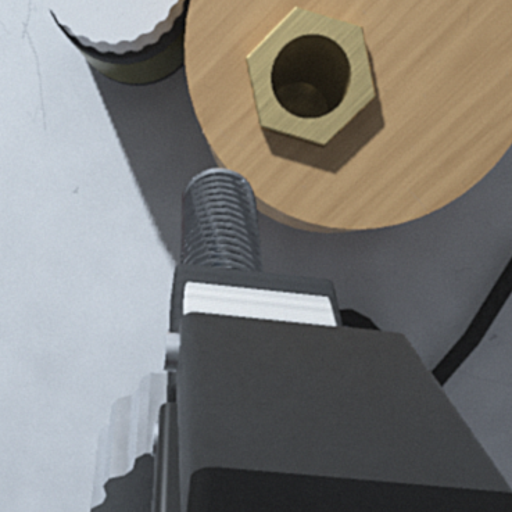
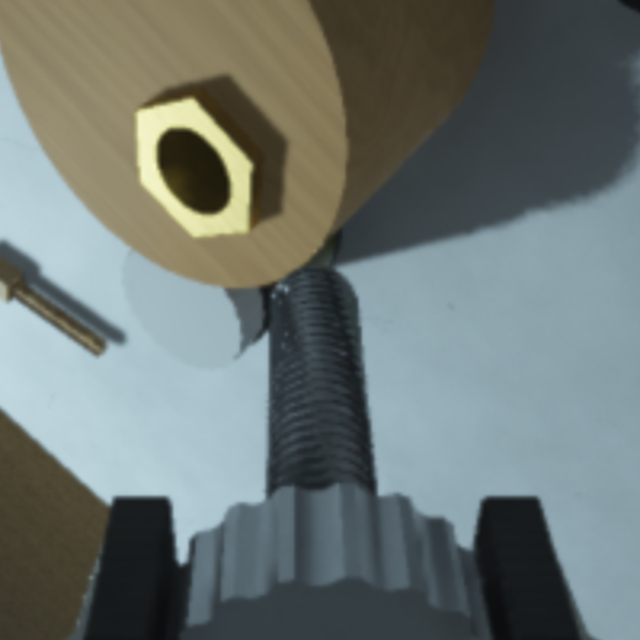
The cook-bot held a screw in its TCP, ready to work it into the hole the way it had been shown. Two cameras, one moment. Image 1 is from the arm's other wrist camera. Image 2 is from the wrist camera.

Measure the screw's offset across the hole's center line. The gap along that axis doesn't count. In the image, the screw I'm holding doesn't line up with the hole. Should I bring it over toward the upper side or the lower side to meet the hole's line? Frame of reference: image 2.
upper
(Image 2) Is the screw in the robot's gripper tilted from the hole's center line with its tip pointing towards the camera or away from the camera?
Away
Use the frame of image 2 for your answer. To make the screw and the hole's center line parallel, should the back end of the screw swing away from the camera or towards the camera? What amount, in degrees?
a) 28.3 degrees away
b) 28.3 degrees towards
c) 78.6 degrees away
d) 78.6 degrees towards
a
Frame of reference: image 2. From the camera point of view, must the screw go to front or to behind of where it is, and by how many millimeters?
To behind, 8.9 mm
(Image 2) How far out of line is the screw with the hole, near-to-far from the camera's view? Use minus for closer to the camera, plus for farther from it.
-8.9 mm
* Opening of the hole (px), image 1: (310, 76)
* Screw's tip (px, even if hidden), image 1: (218, 200)
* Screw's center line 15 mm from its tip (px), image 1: (219, 231)
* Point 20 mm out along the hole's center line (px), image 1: (317, 59)
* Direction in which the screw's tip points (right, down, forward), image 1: [0.00, -0.70, 0.72]
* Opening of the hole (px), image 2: (193, 172)
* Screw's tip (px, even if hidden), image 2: (314, 303)
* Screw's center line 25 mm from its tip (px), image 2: (316, 365)
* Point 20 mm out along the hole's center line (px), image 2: (138, 217)
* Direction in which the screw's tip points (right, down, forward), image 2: [0.00, -0.70, 0.72]
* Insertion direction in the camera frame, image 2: [0.53, -0.68, 0.51]
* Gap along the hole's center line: 6.1 mm
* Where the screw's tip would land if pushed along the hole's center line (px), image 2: (327, 288)
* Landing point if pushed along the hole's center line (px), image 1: (219, 201)
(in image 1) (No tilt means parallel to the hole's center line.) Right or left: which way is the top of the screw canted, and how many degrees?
Right, 3.3 degrees
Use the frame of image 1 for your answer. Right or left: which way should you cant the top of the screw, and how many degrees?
Left, 3.3 degrees
